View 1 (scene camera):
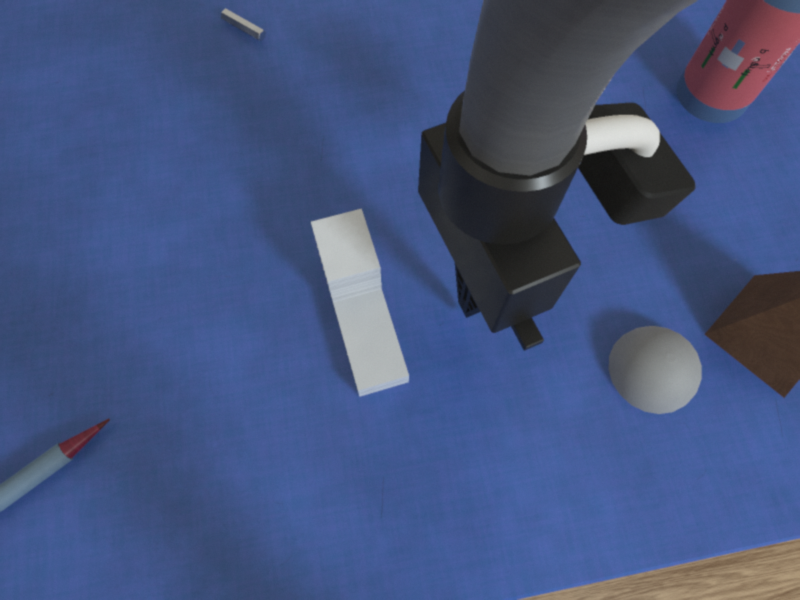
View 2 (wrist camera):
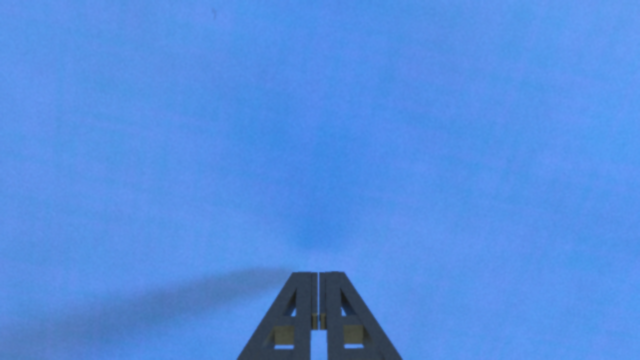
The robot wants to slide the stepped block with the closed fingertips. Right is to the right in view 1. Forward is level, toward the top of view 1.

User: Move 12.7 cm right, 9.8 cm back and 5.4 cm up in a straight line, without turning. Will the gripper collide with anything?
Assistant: No
